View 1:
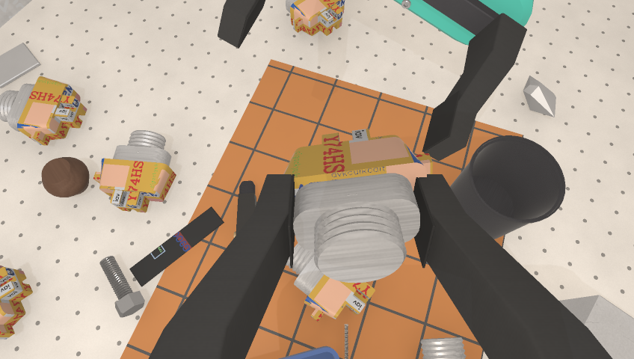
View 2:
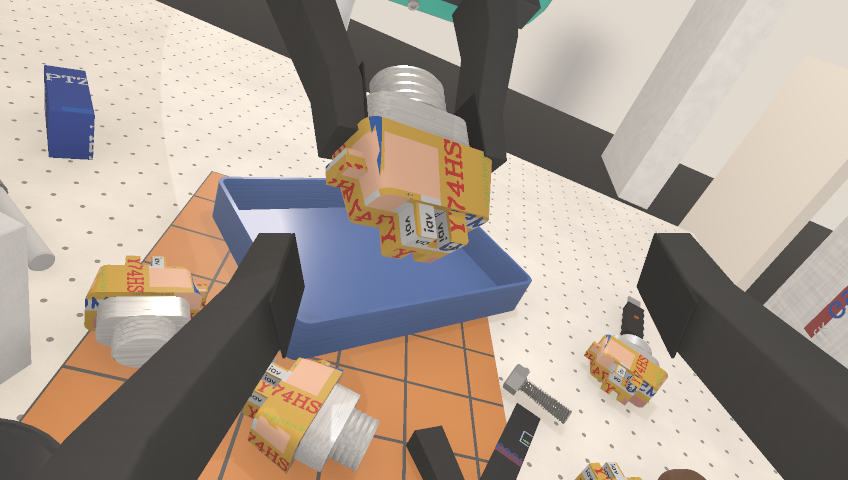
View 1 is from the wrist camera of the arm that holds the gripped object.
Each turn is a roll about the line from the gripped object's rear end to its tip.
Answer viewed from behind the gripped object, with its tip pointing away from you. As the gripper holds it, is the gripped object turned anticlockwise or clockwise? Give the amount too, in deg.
8.9° anticlockwise
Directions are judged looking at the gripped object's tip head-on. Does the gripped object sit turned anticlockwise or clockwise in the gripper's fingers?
Clockwise
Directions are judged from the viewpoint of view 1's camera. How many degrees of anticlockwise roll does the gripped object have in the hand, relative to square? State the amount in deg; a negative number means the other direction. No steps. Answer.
8.9
